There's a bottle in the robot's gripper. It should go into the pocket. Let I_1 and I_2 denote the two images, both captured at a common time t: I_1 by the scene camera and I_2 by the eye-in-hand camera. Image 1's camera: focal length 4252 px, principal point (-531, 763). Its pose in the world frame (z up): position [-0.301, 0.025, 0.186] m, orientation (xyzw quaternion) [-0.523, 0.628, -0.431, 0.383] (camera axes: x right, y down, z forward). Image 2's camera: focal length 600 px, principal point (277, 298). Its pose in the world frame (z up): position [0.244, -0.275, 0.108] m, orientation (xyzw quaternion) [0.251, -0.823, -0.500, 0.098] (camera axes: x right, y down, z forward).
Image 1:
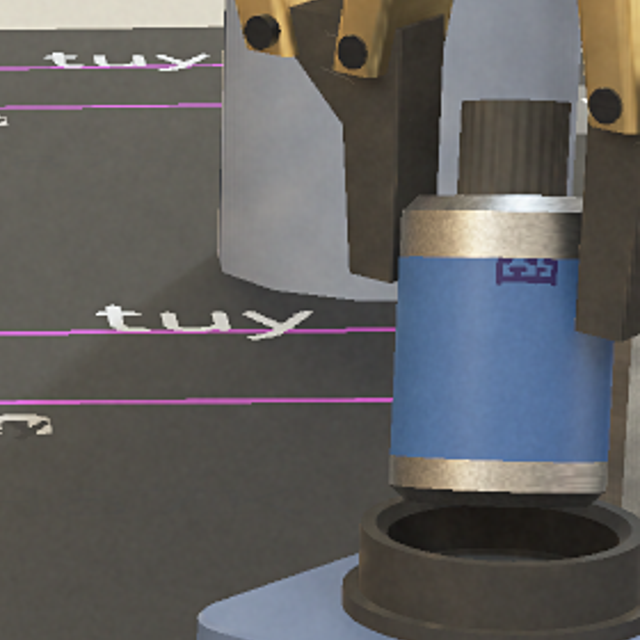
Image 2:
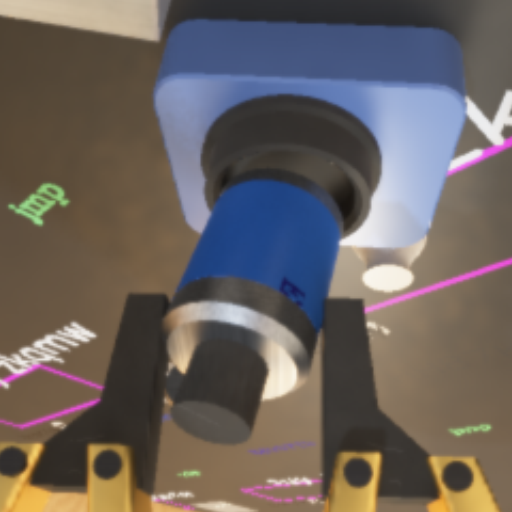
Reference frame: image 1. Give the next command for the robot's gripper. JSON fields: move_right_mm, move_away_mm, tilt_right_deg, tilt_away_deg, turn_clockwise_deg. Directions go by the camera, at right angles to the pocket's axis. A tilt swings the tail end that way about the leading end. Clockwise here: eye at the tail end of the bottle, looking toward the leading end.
{"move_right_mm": 1.0, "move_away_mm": -0.2, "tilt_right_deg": 0, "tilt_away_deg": -14, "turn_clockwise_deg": 0}
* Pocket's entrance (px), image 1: (503, 525)
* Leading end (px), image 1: (496, 503)
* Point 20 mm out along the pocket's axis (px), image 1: (511, 373)
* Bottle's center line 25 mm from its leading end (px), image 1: (505, 306)
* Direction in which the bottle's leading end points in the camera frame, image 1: [-0.02, 0.99, 0.11]
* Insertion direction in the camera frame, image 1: [0.03, 0.94, 0.33]
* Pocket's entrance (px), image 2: (287, 203)
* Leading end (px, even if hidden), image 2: (281, 214)
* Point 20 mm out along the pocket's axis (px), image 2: (278, 283)
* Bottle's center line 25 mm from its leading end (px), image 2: (251, 302)
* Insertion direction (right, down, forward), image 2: [0.09, -0.87, 0.48]
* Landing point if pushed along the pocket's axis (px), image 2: (282, 203)
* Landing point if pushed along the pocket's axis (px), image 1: (494, 524)
